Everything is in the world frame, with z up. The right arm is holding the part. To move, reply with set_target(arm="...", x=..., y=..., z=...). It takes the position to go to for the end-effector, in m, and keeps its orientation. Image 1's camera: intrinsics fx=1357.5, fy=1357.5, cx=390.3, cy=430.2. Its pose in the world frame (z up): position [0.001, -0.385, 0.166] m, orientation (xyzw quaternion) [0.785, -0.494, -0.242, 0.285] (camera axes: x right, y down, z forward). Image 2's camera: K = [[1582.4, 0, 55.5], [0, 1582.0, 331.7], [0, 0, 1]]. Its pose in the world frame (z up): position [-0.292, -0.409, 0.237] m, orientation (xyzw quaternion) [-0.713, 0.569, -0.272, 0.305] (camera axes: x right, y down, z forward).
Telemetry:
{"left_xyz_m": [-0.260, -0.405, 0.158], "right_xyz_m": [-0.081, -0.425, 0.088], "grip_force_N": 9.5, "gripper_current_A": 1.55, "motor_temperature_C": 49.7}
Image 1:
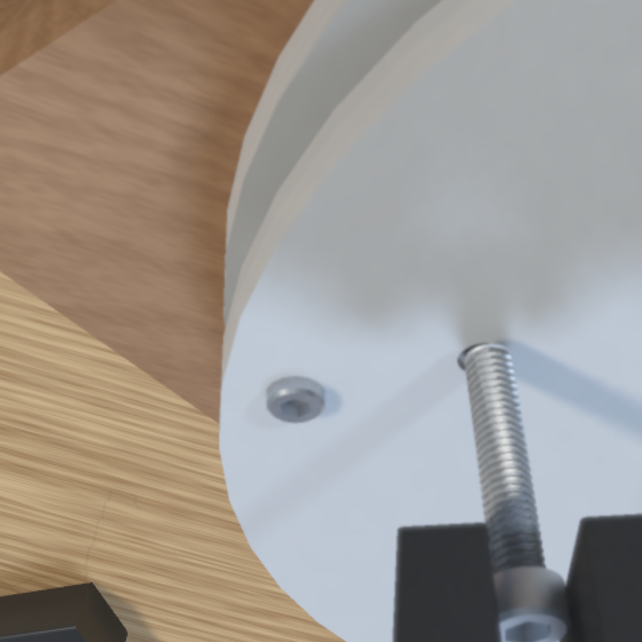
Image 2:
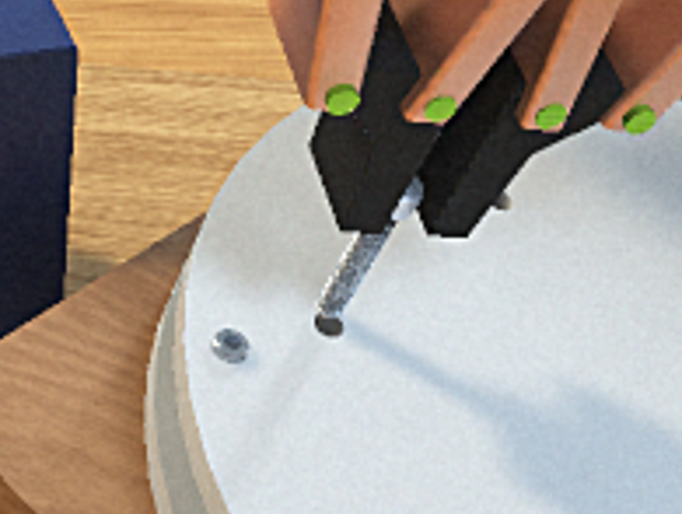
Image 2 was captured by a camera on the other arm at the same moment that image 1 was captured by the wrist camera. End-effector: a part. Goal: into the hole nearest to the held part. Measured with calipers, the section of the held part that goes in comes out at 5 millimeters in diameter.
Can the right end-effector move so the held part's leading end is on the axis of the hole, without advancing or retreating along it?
set_target(arm="right", x=-0.083, y=-0.426, z=0.088)
